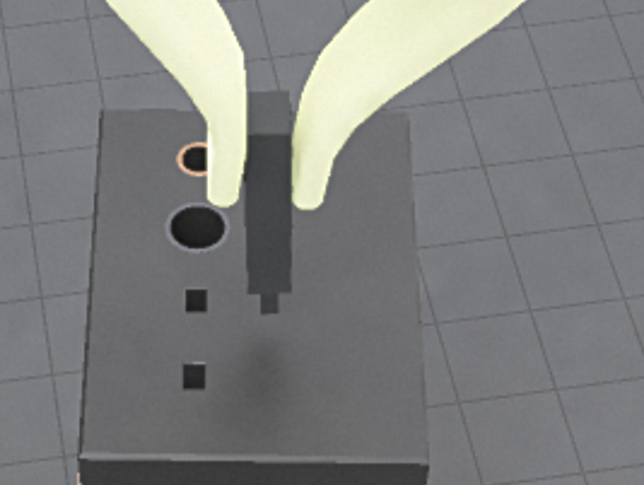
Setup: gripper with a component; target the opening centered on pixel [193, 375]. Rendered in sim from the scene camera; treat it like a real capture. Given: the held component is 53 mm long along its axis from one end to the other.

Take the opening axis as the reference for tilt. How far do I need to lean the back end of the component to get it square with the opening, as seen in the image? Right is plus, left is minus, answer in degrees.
2°
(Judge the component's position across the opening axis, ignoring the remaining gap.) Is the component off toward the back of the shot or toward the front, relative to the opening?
Toward the back
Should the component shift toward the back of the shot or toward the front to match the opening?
Toward the front
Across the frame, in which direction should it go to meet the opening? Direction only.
left
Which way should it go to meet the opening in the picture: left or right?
Left
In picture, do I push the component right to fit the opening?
No
